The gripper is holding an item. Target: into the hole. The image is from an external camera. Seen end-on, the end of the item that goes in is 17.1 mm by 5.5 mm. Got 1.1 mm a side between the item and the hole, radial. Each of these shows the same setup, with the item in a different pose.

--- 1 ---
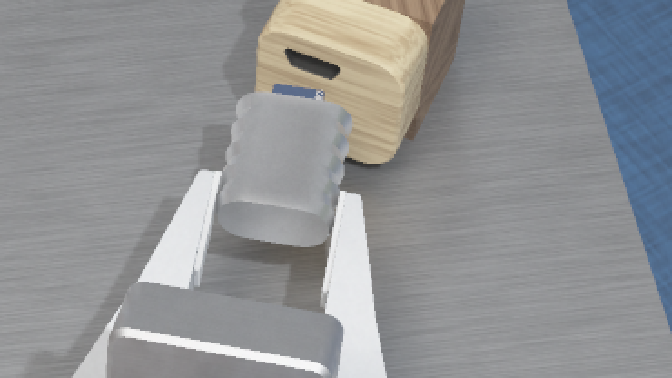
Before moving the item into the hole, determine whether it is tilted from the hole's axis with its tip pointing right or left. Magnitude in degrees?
left, 14°
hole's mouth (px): (312, 65)

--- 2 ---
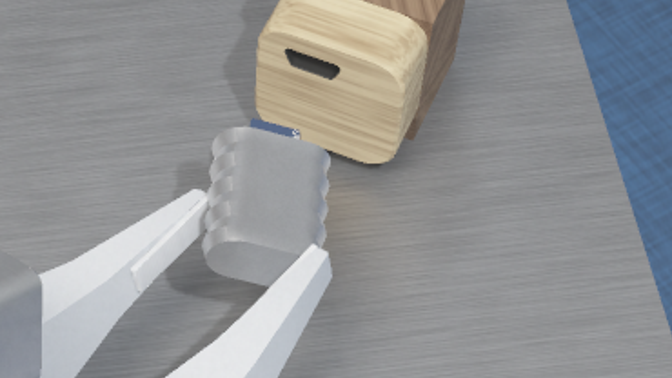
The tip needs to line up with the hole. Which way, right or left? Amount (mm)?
right, 1.1 mm
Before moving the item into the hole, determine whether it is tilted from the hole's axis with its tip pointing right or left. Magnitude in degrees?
left, 19°
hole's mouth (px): (312, 65)

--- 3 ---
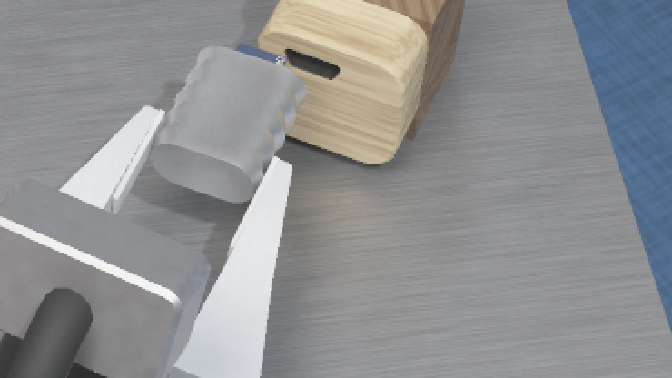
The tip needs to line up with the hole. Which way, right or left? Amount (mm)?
right, 15.8 mm
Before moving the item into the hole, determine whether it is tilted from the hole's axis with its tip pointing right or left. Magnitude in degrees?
left, 2°
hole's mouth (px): (312, 65)

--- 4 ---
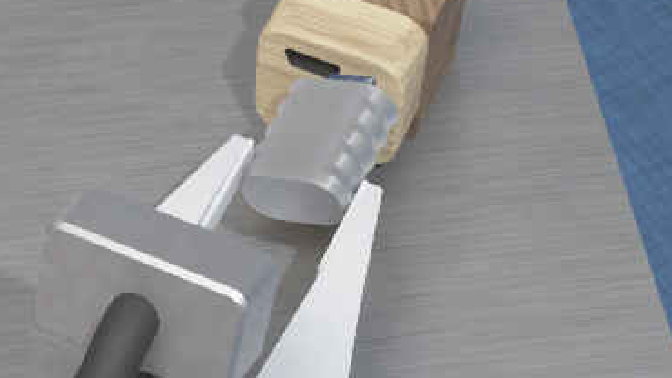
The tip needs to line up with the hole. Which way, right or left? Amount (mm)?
left, 14.9 mm
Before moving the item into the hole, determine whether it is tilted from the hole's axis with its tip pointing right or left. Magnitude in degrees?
0°
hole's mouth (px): (312, 65)

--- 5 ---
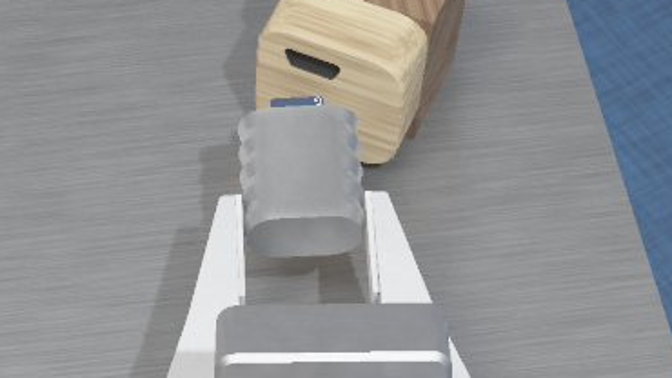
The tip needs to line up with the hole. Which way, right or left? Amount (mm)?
left, 1.5 mm
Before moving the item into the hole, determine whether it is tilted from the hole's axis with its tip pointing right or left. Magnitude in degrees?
left, 24°
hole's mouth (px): (312, 65)

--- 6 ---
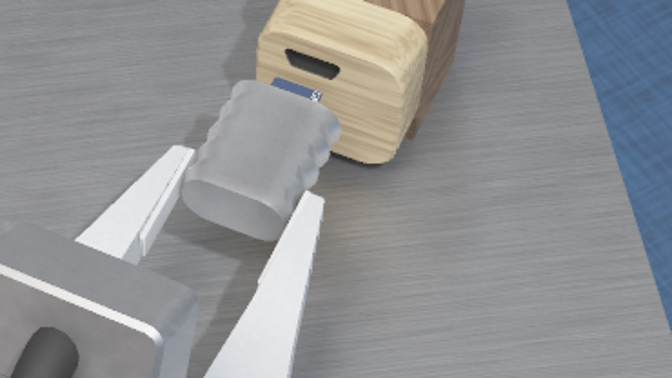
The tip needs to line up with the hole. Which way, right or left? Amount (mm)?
0.0 mm
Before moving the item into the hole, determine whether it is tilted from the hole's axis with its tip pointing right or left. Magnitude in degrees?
0°
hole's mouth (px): (312, 65)

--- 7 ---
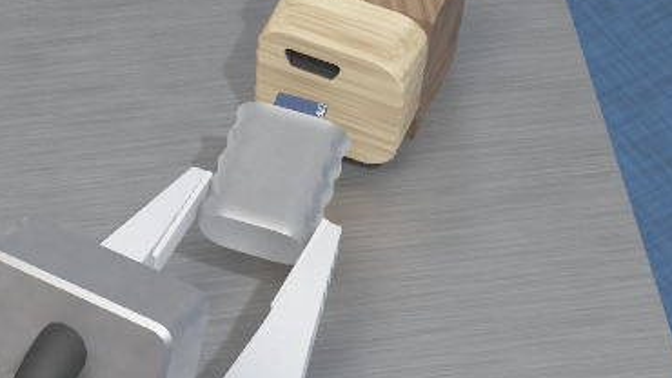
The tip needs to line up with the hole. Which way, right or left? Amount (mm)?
left, 3.3 mm
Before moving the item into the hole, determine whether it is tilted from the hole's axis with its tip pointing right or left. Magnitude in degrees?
left, 7°
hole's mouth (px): (312, 65)

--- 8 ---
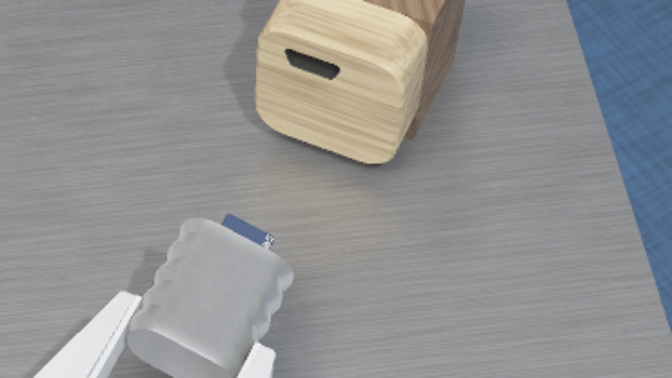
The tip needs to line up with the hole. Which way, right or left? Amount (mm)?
left, 7.5 mm
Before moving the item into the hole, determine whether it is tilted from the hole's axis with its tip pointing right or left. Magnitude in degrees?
left, 1°
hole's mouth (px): (312, 65)
